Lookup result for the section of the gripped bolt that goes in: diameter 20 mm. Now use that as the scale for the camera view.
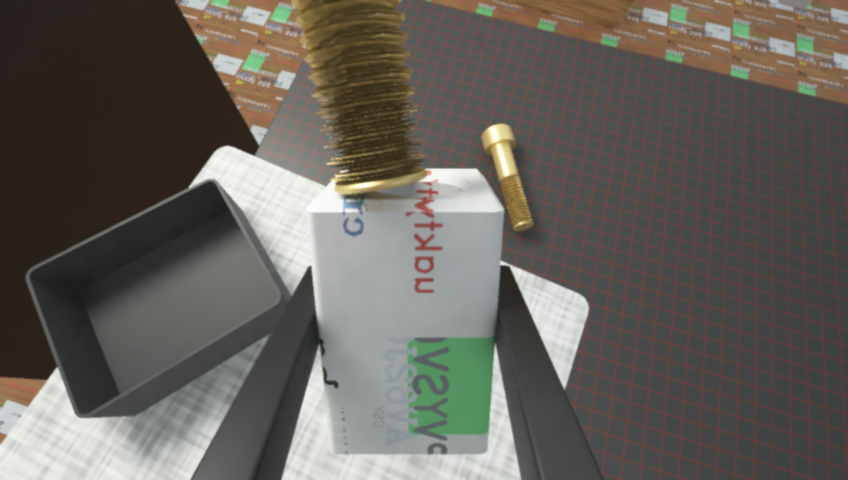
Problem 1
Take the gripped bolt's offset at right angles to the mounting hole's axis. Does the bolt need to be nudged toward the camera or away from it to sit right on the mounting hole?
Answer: Away from it

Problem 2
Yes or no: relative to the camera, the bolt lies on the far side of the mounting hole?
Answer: No

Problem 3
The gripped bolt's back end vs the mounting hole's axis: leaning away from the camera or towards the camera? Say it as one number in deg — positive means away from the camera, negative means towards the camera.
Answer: +6

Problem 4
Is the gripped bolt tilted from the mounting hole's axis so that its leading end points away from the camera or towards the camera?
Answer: Towards
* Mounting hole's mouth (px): (418, 182)
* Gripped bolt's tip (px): (381, 184)
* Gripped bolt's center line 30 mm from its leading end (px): (351, 23)
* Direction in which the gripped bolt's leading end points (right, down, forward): [0.16, 0.96, 0.25]
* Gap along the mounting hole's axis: 2 mm
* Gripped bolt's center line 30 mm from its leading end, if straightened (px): (376, 18)
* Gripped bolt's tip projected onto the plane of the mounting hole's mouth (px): (382, 193)
